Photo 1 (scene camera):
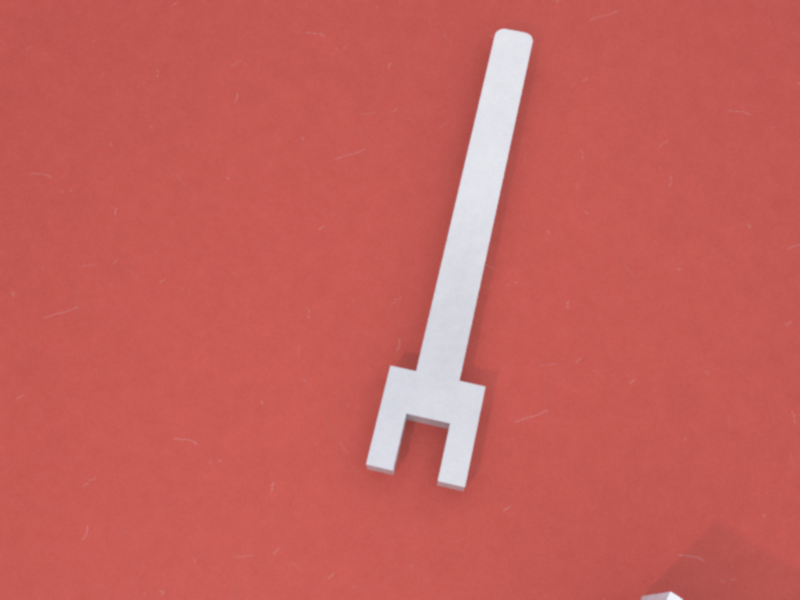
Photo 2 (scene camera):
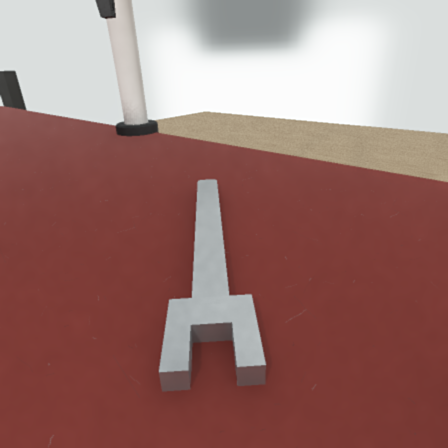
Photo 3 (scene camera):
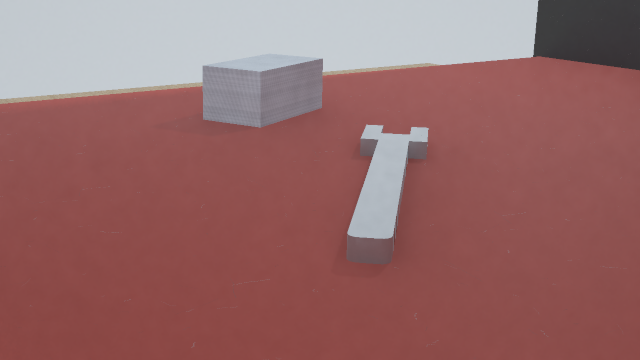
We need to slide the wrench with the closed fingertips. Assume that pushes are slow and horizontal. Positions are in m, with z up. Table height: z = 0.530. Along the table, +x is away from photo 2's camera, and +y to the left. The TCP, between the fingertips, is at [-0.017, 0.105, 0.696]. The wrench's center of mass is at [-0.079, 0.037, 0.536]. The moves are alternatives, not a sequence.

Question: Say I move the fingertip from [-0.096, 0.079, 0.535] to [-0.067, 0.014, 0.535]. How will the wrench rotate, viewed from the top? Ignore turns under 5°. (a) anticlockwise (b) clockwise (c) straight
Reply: c

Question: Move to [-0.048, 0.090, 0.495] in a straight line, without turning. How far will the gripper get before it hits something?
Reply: About 0.169 m

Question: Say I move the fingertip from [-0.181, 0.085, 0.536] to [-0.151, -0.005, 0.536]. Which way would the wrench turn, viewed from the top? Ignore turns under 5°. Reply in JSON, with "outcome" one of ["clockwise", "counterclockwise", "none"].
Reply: {"outcome": "counterclockwise"}

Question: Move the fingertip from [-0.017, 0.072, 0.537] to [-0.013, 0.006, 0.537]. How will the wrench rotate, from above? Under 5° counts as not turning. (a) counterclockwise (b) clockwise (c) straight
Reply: b

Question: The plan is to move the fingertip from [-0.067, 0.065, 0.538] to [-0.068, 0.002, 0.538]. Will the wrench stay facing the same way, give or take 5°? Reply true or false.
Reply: false
